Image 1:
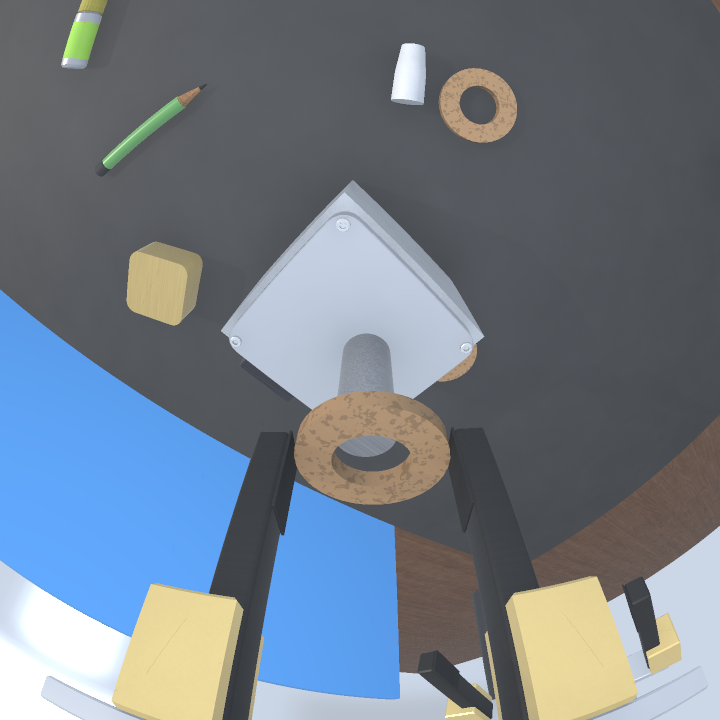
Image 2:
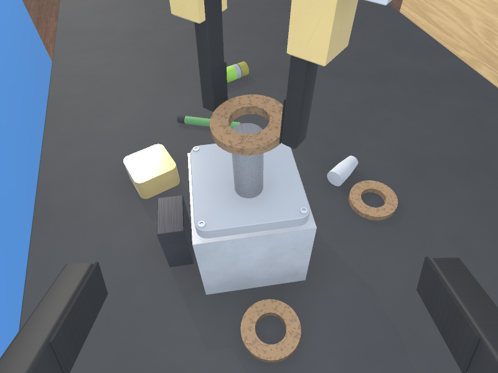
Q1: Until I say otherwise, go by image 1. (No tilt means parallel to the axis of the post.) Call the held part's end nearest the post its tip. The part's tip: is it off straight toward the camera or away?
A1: Toward, by 4°.
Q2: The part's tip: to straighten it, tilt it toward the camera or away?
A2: Away, by 4°.
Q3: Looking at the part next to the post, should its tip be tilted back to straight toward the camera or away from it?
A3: Its tip should be tilted back away from the camera.
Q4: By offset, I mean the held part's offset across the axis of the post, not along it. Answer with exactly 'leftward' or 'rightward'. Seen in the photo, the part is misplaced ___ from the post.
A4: rightward
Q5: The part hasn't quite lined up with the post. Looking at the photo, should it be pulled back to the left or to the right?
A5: It should be pulled back to the left.
